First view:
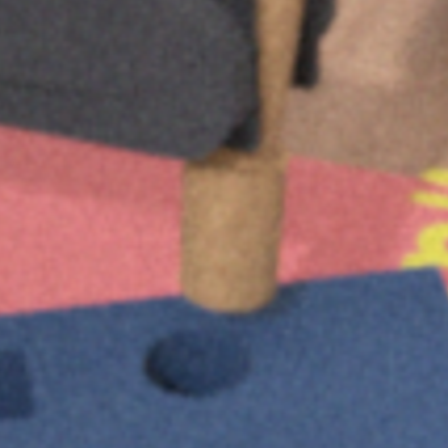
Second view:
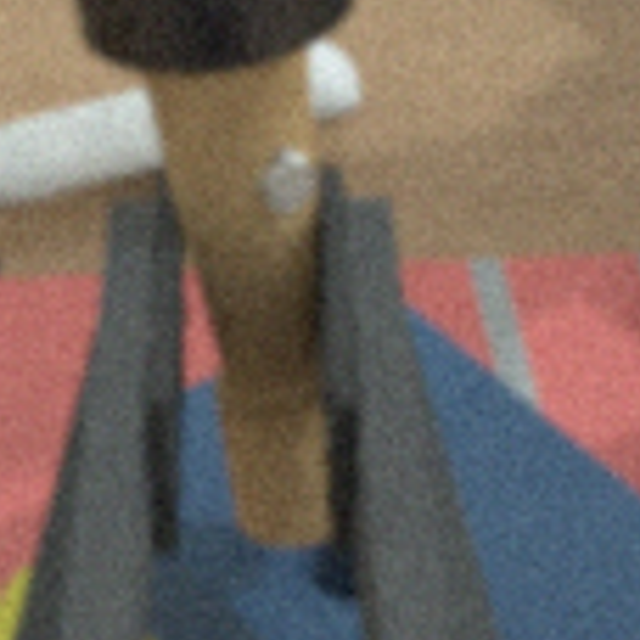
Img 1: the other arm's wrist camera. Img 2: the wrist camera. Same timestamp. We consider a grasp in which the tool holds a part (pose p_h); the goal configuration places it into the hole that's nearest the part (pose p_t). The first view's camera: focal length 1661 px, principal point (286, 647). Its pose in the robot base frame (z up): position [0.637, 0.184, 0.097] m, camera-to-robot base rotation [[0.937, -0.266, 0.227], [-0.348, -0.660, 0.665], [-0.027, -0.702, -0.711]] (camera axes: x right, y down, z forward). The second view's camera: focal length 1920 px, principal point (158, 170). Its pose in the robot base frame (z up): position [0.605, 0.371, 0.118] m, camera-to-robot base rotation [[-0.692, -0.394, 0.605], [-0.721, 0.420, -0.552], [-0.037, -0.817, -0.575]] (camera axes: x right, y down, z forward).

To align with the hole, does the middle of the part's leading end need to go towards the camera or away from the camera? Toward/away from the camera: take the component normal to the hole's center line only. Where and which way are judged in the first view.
towards
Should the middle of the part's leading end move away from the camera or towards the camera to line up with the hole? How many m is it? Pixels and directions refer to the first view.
0.0042 m towards
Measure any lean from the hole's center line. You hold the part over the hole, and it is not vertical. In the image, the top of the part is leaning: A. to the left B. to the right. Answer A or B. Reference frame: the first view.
B
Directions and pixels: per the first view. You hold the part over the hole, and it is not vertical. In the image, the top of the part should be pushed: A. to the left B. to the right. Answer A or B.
A
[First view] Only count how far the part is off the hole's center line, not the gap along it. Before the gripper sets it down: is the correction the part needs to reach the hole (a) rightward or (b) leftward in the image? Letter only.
b
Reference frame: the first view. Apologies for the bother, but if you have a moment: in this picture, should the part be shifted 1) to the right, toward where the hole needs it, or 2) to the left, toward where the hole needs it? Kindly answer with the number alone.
2
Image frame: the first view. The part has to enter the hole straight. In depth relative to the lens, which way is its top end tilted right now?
Away from the lens
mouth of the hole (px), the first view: (198, 362)
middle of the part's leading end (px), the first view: (228, 287)
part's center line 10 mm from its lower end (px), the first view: (235, 174)
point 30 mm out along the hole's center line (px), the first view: (171, 12)
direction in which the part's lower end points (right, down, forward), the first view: [-0.08, 0.75, 0.65]
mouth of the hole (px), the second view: (363, 556)
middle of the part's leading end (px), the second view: (293, 509)
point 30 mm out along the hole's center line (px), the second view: (375, 227)
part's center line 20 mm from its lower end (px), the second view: (259, 283)
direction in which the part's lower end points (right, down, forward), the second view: [0.15, 0.84, 0.51]
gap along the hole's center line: 0.0043 m
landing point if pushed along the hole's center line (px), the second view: (293, 551)
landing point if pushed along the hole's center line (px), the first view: (230, 330)
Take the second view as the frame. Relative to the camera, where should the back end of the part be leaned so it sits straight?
Toward the camera
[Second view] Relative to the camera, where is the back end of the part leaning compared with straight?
Away from the camera
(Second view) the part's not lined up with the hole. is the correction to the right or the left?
to the right
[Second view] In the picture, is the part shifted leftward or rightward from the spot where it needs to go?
It's shifted leftward.
